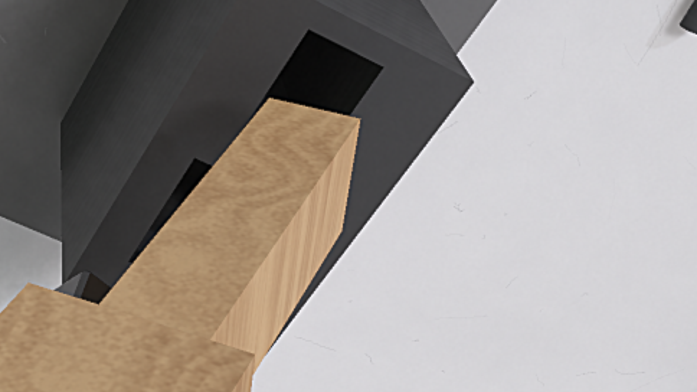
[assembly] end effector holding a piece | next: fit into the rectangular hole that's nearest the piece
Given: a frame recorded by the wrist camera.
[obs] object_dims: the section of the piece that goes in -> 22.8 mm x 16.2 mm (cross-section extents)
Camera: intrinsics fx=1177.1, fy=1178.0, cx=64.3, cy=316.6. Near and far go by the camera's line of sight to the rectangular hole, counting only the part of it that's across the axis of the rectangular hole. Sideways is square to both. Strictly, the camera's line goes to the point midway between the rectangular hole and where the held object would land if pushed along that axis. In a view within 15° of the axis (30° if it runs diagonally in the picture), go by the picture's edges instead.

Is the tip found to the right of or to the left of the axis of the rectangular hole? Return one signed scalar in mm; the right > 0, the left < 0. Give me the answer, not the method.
-4.3

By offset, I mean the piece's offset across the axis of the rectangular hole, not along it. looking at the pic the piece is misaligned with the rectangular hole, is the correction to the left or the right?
to the right

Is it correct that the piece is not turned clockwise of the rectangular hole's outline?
Yes

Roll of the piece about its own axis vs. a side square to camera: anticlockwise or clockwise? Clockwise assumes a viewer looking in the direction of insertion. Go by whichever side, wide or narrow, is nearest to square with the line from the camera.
anticlockwise

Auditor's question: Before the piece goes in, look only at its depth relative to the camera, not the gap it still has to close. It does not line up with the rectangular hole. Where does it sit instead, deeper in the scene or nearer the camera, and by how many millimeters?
Deeper in the scene, 3.5 mm

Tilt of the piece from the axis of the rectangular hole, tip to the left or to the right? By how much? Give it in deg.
right, 27°

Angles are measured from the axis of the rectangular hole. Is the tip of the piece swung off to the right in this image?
Yes.

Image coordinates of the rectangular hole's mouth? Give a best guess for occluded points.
x=311, y=100

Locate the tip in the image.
x=308, y=162

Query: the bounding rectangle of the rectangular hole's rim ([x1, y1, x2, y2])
[240, 28, 384, 166]

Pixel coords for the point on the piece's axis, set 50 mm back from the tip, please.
x=198, y=317

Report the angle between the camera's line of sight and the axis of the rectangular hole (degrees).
29°

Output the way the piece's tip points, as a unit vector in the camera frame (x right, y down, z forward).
[0.47, -0.55, 0.69]

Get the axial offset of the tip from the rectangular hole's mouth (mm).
14.6 mm

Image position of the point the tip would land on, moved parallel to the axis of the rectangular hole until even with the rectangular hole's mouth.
x=295, y=124

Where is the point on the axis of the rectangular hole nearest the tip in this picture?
x=325, y=137

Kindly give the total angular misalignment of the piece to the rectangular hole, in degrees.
29°
